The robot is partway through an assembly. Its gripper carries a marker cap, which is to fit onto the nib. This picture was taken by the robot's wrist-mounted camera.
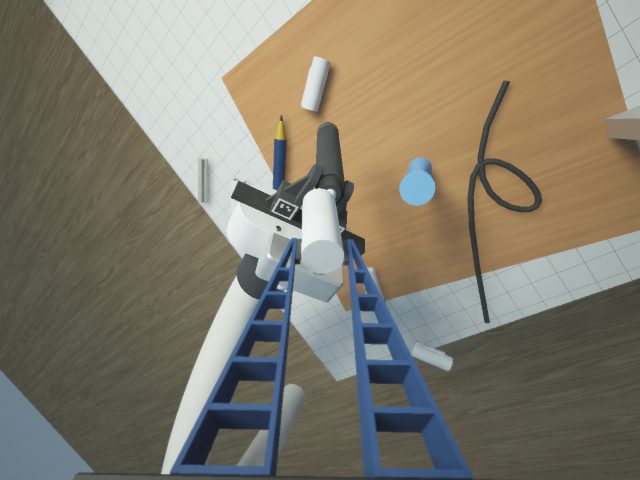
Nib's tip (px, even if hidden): [330, 200]
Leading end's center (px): [319, 203]
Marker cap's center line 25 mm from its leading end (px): [320, 224]
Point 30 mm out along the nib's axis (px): [331, 228]
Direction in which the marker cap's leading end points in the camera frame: [-0.03, -0.57, 0.82]
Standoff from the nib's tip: 3.9 mm
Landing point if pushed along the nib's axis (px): [319, 200]
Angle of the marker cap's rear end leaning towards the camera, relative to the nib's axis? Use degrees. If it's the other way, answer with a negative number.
3.6
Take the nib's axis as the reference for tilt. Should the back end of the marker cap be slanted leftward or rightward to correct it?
It should be slanted leftward.
